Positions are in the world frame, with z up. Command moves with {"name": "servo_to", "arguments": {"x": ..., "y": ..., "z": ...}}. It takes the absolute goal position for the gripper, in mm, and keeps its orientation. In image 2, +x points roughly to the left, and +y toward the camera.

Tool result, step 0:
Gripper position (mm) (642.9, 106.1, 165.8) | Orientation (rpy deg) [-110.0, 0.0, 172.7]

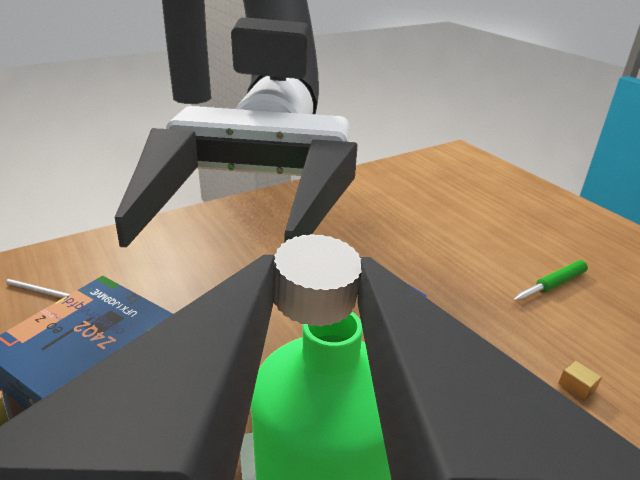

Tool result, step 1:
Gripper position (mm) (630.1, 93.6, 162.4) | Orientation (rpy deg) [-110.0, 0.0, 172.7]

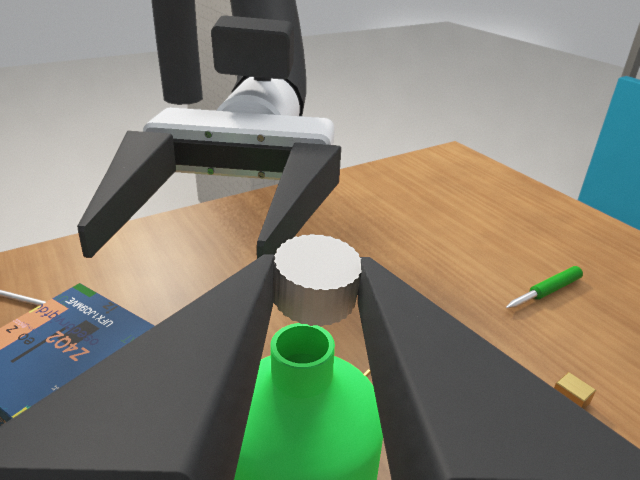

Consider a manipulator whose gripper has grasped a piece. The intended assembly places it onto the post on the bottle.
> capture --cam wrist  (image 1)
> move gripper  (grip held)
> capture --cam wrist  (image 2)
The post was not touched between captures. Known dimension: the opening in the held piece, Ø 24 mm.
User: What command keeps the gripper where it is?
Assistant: {"name": "servo_to", "arguments": {"x": 630.1, "y": 93.6, "z": 162.4}}

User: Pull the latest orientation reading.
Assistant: [-110.0, 0.0, 172.7]

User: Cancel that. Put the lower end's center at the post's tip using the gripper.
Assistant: {"name": "servo_to", "arguments": {"x": 634.1, "y": 95.8, "z": 142.3}}

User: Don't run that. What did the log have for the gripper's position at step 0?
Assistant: (642.9, 106.1, 165.8)
